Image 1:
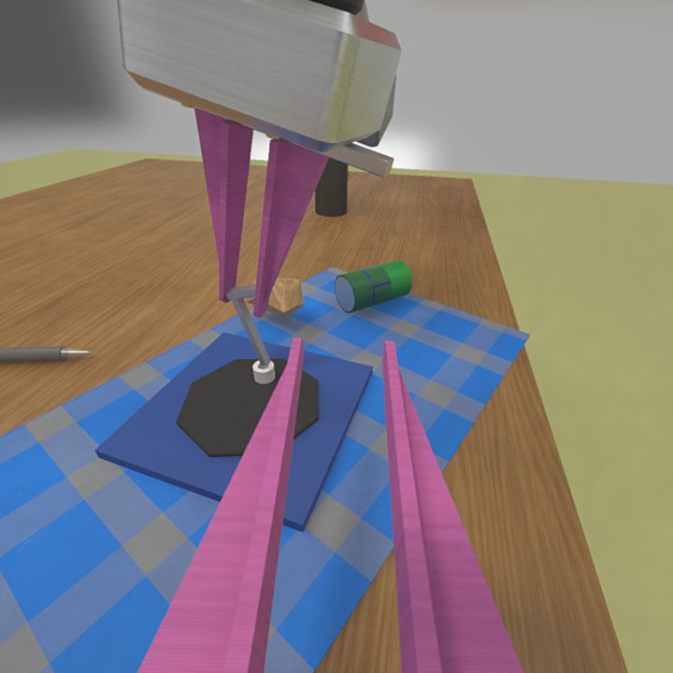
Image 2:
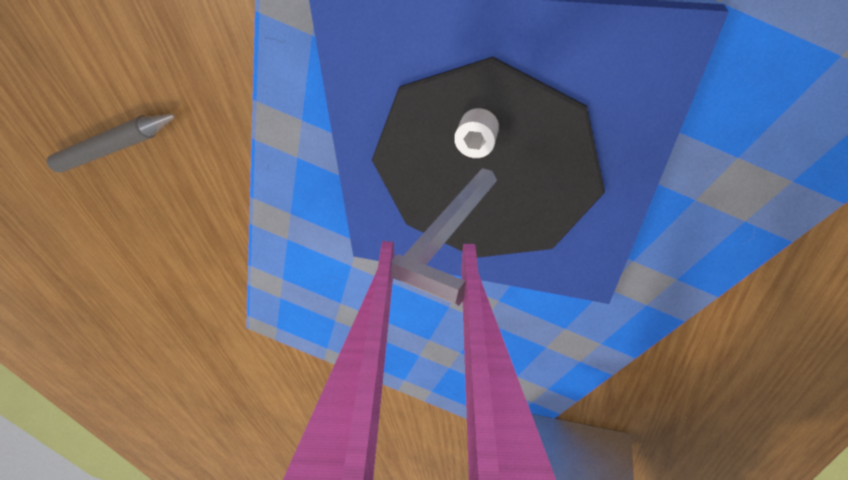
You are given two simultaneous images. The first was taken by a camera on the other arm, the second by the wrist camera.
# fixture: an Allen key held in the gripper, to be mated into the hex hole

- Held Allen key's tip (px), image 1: [265, 363]
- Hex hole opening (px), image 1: [263, 365]
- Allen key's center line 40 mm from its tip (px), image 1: [239, 303]
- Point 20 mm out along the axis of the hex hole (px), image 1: [260, 339]
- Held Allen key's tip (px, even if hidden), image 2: [487, 176]
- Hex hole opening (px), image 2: [474, 140]
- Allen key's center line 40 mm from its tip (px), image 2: [418, 256]
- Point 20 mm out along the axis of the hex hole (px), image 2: [461, 176]
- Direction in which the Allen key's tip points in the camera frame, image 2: [0.53, -0.60, 0.60]
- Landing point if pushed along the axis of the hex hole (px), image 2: [492, 161]
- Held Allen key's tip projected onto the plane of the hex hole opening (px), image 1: [267, 374]
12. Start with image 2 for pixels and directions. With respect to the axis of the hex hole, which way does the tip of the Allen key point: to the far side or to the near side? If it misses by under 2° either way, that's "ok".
Near side
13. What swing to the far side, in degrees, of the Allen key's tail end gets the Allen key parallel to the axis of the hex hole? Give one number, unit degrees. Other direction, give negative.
-4.2
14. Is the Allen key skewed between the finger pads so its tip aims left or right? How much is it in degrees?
Right, 30.4°
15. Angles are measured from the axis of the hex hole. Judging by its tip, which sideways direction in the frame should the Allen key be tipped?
Left
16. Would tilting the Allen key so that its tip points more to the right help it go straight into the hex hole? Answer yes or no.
no
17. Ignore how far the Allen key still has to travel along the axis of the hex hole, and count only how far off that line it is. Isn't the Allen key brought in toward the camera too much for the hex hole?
No
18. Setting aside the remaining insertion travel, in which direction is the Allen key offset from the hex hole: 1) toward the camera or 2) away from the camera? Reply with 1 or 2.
2
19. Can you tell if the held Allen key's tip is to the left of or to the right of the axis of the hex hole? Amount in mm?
Right, 7.5 mm
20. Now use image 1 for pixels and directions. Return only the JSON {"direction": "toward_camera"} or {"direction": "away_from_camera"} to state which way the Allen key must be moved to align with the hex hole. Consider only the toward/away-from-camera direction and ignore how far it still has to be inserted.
{"direction": "away_from_camera"}
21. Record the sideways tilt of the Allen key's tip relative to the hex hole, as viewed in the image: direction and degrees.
Right, 14.7°
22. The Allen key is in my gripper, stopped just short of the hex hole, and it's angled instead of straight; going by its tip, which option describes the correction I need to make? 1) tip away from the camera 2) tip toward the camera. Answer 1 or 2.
1
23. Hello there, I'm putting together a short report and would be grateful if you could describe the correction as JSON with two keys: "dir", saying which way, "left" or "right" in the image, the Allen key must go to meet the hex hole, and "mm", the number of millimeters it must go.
{"dir": "left", "mm": 1.6}
